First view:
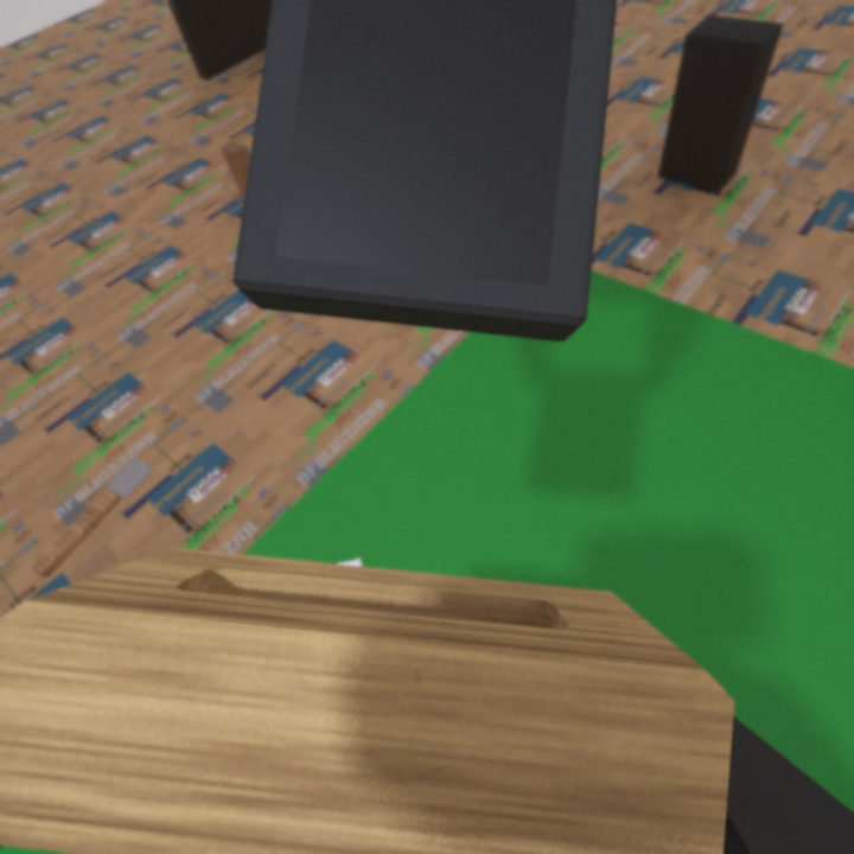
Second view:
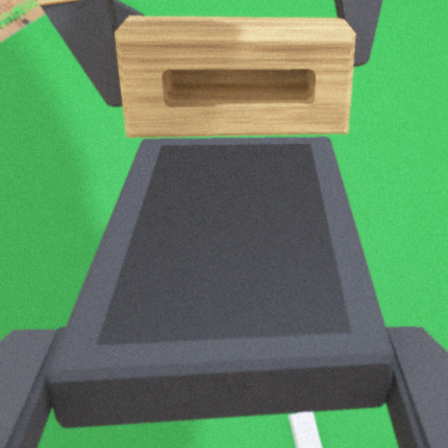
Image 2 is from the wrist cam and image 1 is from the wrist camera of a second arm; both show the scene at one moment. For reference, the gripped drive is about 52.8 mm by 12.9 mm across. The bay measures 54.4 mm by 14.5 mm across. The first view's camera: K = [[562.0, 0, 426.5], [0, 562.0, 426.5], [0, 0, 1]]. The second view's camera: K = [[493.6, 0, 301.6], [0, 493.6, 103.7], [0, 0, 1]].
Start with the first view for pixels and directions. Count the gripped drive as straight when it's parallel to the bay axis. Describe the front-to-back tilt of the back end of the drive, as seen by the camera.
Leaning away from the camera
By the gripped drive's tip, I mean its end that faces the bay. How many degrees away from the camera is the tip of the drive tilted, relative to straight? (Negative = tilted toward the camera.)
-2°
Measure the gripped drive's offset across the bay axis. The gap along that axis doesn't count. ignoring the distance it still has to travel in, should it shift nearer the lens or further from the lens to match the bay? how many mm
nearer the lens, 4.0 mm
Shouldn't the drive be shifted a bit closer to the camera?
Yes
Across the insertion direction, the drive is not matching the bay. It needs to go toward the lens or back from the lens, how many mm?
Toward the lens, 4.0 mm.
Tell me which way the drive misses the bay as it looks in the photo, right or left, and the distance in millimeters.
Right, 1.0 millimeters
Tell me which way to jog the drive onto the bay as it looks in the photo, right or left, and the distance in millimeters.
Left, 1.0 millimeters
